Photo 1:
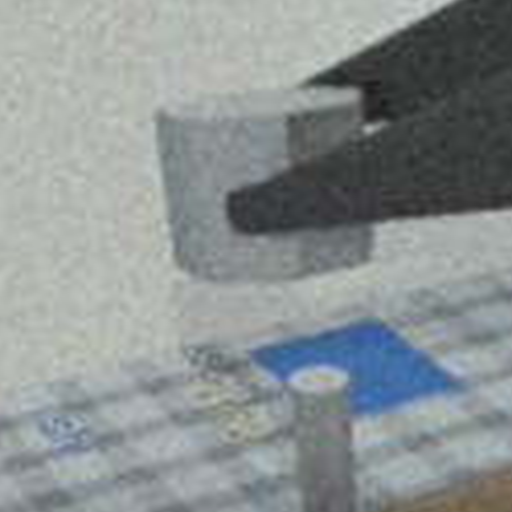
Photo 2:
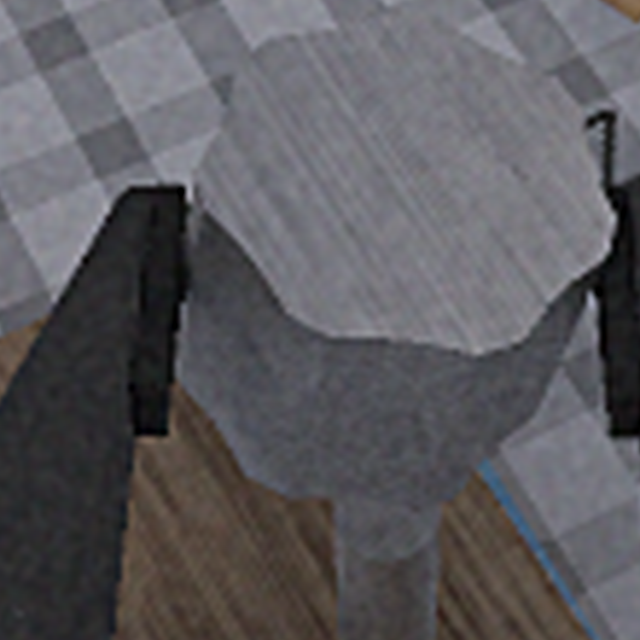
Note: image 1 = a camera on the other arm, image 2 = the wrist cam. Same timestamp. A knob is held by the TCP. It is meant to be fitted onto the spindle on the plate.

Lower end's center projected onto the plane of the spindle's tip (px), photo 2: (359, 464)
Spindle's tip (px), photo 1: (318, 379)
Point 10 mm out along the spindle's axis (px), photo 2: (387, 455)
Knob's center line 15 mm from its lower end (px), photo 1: (265, 155)
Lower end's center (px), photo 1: (277, 259)
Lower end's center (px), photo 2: (356, 341)
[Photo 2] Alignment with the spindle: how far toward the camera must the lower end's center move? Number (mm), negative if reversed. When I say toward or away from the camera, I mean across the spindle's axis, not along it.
4.2
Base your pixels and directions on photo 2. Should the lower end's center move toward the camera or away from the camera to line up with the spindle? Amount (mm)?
4.2 mm toward
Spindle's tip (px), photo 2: (387, 510)
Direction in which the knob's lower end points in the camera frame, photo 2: [-0.17, 0.62, 0.76]
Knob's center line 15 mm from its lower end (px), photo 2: (390, 233)
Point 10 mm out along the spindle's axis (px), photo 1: (313, 319)
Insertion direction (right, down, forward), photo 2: [0.00, 0.60, 0.80]
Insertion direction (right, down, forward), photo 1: [0.01, 0.84, 0.54]
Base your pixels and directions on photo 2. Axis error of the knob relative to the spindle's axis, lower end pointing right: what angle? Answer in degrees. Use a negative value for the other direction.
-10
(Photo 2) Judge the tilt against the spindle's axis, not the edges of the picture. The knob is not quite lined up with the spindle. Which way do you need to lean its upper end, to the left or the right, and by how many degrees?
To the left, 10°
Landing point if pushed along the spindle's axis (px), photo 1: (290, 387)
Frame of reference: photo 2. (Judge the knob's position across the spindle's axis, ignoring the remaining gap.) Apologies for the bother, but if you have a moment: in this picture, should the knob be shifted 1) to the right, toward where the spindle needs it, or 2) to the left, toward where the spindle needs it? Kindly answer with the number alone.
1
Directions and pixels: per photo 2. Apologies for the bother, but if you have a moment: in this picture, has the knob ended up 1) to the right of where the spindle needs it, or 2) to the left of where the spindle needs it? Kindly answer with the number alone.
2
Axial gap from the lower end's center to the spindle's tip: 20.8 mm
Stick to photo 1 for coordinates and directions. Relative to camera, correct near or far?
Far
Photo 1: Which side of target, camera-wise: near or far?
Near.
